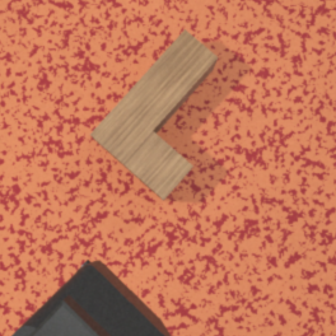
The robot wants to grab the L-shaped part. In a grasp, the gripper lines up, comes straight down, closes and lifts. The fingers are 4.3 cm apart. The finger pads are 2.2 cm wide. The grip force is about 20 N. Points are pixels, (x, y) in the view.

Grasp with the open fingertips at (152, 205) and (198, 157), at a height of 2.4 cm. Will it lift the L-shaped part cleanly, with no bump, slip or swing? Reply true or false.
true
